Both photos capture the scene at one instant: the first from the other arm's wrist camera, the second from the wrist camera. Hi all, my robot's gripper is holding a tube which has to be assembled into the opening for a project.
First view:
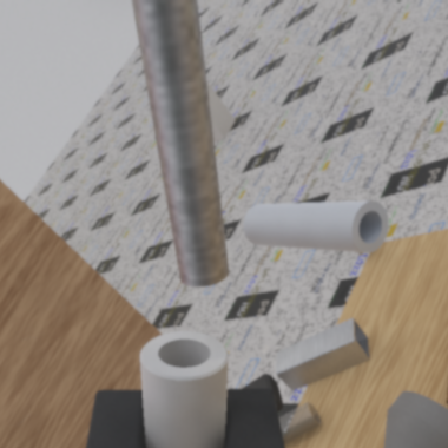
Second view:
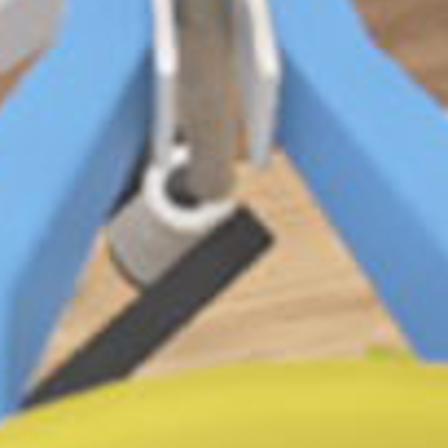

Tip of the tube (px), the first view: (204, 275)
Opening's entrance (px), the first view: (184, 352)
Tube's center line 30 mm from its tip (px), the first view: (172, 58)
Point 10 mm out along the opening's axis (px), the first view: (183, 299)
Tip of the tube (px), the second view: (212, 181)
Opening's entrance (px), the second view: (187, 186)
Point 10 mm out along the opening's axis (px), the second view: (191, 176)
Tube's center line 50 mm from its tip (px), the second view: (206, 78)
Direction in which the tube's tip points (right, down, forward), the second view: [0.11, 0.36, 0.93]
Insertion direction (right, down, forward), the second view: [0.00, 0.27, 0.96]
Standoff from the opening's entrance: 0.0134 m
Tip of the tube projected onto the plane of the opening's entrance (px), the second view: (206, 195)
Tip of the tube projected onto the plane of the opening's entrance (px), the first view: (203, 347)

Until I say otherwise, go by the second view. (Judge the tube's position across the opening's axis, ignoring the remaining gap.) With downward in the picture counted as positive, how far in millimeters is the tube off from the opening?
+1.5 mm

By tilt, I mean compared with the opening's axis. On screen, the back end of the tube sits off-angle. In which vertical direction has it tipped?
Up

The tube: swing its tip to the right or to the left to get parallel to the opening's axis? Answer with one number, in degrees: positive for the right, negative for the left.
-6

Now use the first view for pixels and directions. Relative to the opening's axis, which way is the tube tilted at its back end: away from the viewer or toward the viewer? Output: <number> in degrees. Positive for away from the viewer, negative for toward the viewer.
-1
